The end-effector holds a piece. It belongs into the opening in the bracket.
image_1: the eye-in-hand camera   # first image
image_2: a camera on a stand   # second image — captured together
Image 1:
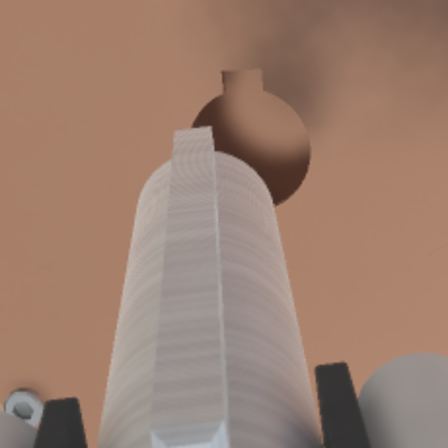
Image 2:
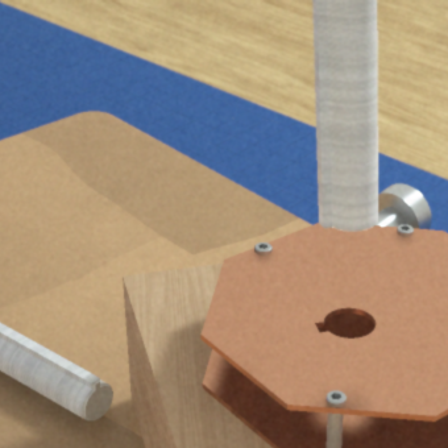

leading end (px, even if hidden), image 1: [206, 217]
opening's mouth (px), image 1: [249, 151]
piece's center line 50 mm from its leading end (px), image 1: [208, 348]
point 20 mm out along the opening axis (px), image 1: [229, 183]
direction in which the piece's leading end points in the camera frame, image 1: [-0.10, -0.38, 0.92]
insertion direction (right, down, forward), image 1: [0.07, -0.40, 0.91]
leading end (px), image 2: [353, 223]
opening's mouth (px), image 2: [349, 322]
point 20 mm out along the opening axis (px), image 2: [352, 274]
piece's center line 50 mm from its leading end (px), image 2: [350, 74]
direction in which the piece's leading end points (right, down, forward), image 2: [-0.02, 0.90, 0.44]
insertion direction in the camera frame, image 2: [-0.09, 0.82, 0.56]
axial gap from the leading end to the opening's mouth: 41 mm
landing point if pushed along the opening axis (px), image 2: [348, 322]
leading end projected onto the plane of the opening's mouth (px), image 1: [249, 146]
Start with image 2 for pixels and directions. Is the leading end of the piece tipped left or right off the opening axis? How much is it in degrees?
right, 4°
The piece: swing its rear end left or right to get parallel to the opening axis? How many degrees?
right, 4°
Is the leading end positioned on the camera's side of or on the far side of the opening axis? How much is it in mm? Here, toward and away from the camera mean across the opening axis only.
0 mm
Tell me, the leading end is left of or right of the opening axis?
left
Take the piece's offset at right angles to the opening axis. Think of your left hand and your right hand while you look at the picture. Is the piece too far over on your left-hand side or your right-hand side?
It's too far over on the left-hand side.
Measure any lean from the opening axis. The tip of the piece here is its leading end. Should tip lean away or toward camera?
away
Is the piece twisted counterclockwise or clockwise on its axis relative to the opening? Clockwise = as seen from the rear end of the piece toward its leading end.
counterclockwise
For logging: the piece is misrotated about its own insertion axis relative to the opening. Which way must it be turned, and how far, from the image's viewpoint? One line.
clockwise 2 degrees
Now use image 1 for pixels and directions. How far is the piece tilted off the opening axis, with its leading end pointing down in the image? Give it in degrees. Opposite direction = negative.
+1
